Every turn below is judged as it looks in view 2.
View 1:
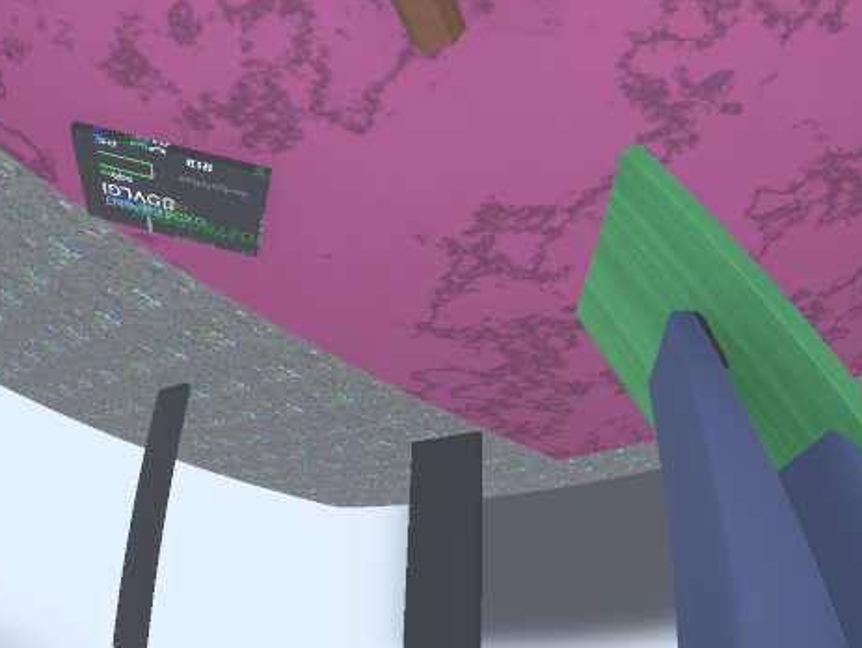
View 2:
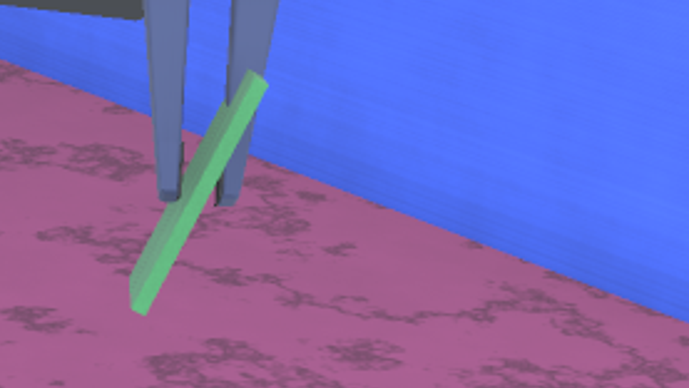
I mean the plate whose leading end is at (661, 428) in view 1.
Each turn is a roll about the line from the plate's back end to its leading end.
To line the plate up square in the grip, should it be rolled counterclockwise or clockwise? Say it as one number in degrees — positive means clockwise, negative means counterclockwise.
-24
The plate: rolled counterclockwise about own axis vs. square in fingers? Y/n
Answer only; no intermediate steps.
no
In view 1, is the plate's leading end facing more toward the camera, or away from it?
away
